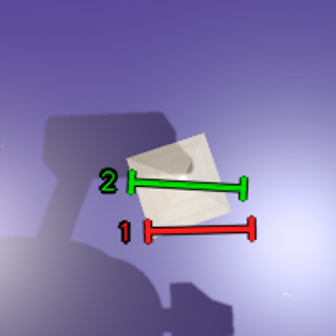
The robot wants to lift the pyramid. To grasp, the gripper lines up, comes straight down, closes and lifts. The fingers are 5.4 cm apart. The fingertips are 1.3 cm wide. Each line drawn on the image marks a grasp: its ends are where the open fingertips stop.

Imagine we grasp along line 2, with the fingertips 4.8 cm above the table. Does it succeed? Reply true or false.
false
